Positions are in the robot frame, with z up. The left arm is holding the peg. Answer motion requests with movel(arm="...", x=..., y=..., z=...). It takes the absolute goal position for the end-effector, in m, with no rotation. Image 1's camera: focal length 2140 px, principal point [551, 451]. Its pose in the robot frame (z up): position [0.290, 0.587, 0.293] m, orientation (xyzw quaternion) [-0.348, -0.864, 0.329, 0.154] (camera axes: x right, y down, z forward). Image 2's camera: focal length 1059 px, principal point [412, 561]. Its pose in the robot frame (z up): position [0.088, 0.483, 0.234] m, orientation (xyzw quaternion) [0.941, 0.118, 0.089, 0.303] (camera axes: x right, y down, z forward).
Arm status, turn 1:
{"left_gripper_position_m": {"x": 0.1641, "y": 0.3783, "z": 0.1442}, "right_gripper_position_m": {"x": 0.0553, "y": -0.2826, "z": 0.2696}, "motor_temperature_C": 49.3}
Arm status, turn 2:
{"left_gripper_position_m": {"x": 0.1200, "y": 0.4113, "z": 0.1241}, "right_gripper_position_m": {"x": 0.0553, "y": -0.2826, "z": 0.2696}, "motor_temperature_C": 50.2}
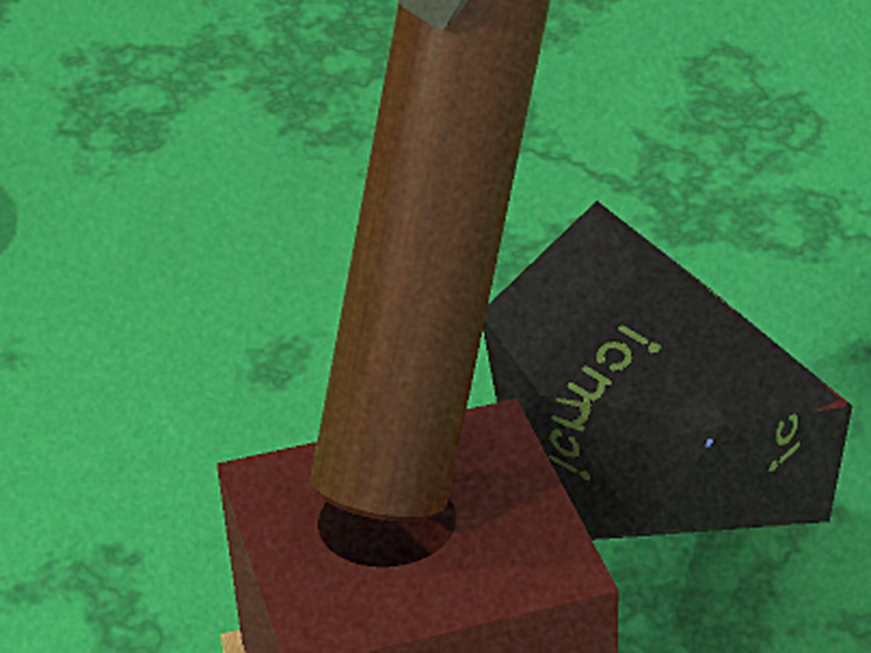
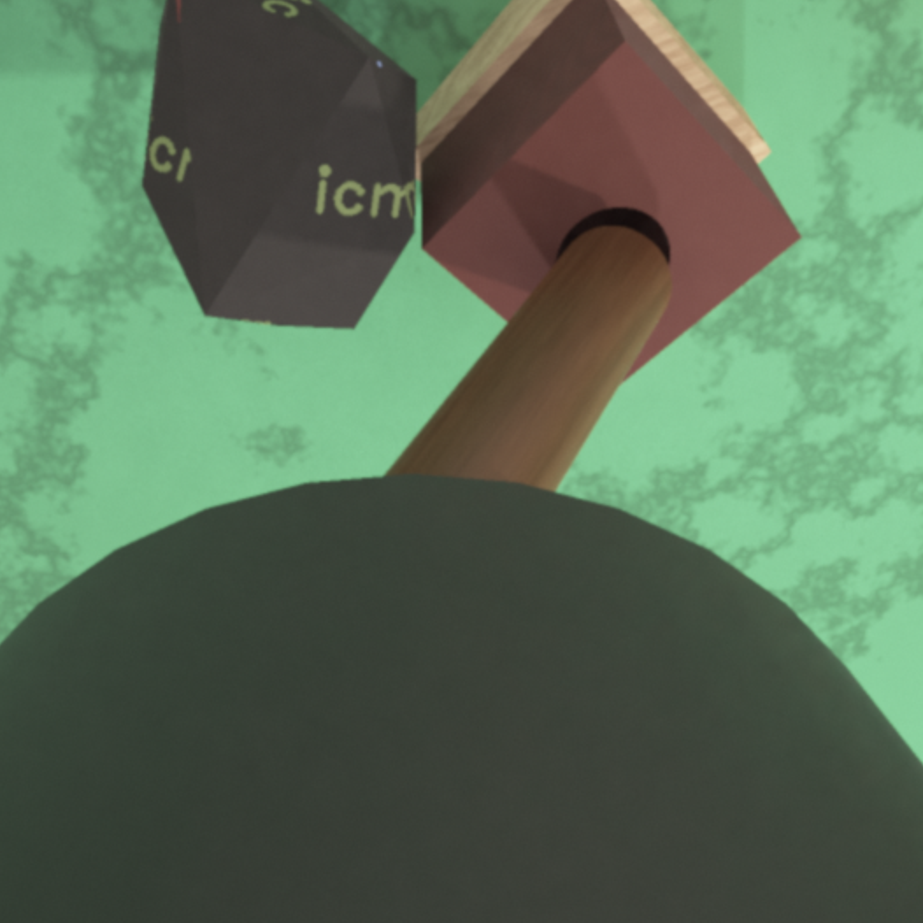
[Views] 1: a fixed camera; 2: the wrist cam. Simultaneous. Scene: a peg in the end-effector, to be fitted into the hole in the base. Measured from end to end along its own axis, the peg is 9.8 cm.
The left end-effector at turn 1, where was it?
{"x": 0.1641, "y": 0.3783, "z": 0.1442}

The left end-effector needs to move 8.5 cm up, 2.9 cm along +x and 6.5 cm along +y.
movel(arm="left", x=0.1490, y=0.4763, z=0.2091)

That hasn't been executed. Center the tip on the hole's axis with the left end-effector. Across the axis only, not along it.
movel(arm="left", x=0.1193, y=0.4124, z=0.1242)
